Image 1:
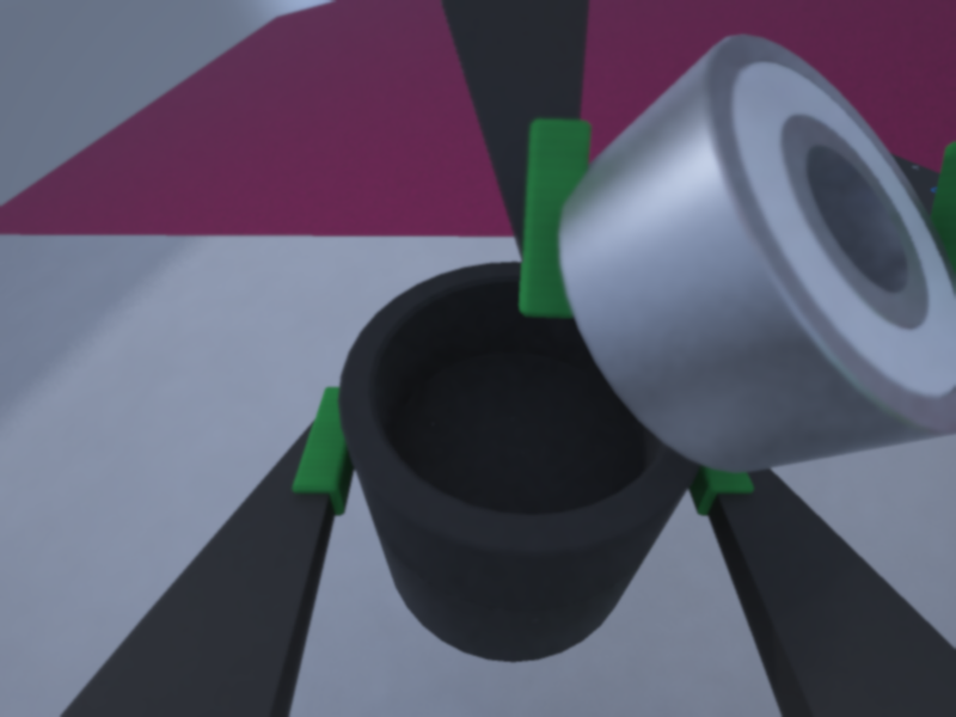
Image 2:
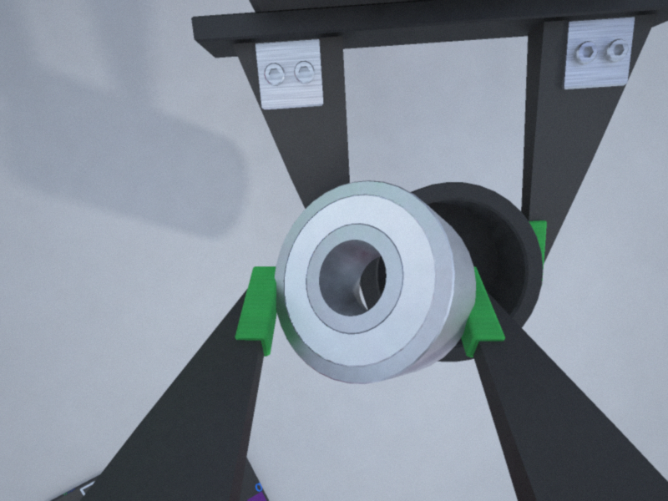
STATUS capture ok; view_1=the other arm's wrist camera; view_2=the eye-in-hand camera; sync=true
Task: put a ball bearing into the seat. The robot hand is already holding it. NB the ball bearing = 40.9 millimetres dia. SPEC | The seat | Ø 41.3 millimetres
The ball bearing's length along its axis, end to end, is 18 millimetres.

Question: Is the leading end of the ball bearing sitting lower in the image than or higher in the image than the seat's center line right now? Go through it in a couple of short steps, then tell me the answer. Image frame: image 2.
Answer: Leading end at (387, 286), seat at (451, 274)
Gap along the axis ≈ 14.0 mm
Pushed straight in, it lands at (380, 277)
Its miss has a component of 3.3 px toward the bottom of the picture
Scale that way ≈ 3.55 px/mm
Offset = 3.3 / 3.55 = 0.9 mm
Answer: Lower

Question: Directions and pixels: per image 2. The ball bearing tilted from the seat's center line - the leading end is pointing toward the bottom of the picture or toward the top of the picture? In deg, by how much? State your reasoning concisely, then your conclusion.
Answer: Leading end at (387, 286)
10 mm back along its center line: (369, 281)
If it were straight, that would be at (393, 294)
The difference has a component of 11.3 px toward the top of the picture
At about 4.54 px/mm, that's 11.3 / 4.54 = 2.5 mm
Its tail end leans asin(2.5 / 10) = 14° that way, so its leading end points toward the bottom of the picture
Answer: Down, 14 degrees
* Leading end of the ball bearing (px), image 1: (695, 300)
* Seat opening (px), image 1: (522, 373)
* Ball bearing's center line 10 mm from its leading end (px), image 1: (774, 259)
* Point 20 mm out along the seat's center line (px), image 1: (533, 258)
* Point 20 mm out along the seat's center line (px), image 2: (479, 287)
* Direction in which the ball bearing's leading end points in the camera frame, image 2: [0.52, 0.18, 0.83]
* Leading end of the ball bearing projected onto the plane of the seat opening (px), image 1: (664, 375)
